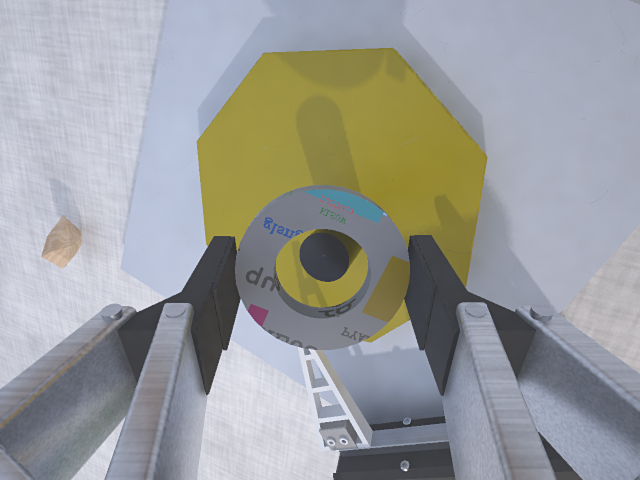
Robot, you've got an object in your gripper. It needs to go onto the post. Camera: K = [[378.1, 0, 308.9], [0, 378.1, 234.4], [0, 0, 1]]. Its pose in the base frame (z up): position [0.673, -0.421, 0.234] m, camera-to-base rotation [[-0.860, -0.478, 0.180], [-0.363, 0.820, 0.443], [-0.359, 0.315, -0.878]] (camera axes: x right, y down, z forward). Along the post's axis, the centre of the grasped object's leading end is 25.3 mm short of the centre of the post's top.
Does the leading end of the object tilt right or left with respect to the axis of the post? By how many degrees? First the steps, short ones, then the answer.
Leading end at (321, 266)
10 mm back along its center line: (322, 278)
If it were straight, that would be at (311, 278)
The difference has a component of 10.2 px right
At about 2.99 px/mm, that's 10.2 / 2.99 = 3.4 mm
Its tail end leans asin(3.4 / 10) = 20° that way, so its leading end points left
Answer: Left, 20°
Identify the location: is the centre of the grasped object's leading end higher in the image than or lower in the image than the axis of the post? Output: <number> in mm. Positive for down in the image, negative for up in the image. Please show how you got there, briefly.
Leading end at (321, 266), post at (323, 257)
Gap along the axis ≈ 25.3 mm
Pushed straight on, it lands at (342, 241)
Its miss has a component of 18.5 px up in the image
Scale that way ≈ 2.27 px/mm
Offset = 18.5 / 2.27 = 8.1 mm
Answer: -8.1
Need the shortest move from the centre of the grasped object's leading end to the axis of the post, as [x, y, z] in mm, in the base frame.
[4.1, 10.6, 0.0]
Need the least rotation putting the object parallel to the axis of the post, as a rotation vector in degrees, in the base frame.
[-9, 18, 0]
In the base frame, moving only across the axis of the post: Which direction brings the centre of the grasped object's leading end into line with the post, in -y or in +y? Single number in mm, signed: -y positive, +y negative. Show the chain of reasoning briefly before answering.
Move right ≈ -7.9 mm, along [-0.92, -0.39, 0.00]
Move down in the image ≈ 8.2 mm, along [-0.39, 0.92, 0.00]
y: -7.9 × -0.39 + 8.2 × 0.92 = 10.6 mm
Answer: -10.6
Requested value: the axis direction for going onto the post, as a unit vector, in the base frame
[0.00, 0.00, -1.00]
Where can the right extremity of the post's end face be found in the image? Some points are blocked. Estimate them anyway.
(349, 261)
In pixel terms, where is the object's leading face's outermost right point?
(404, 267)
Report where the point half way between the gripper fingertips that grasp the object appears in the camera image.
(321, 265)
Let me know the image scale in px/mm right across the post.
2.3
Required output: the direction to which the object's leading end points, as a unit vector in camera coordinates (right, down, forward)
[0.02, -0.31, 0.95]
